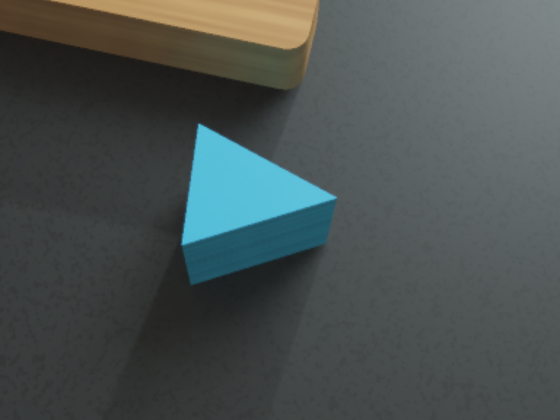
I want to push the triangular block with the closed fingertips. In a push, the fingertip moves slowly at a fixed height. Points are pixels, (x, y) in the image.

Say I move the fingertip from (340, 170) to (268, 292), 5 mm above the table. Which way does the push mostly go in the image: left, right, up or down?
down

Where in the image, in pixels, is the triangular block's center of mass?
(240, 212)

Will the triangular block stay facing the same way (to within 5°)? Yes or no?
No
